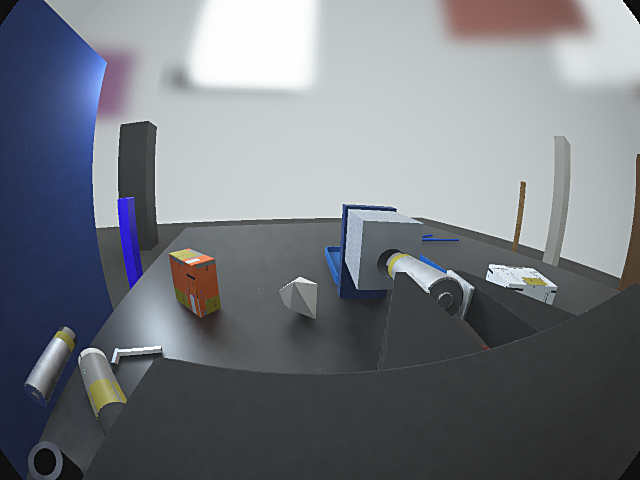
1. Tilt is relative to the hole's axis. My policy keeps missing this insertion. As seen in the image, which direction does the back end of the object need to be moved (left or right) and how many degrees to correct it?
Right, 5 degrees
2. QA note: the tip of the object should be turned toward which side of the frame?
Left
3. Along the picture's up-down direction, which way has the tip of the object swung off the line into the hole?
Downward
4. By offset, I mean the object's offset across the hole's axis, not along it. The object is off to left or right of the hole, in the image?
Right
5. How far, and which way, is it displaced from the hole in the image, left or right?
2.3 mm right
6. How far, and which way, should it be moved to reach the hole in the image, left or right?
2.3 mm left
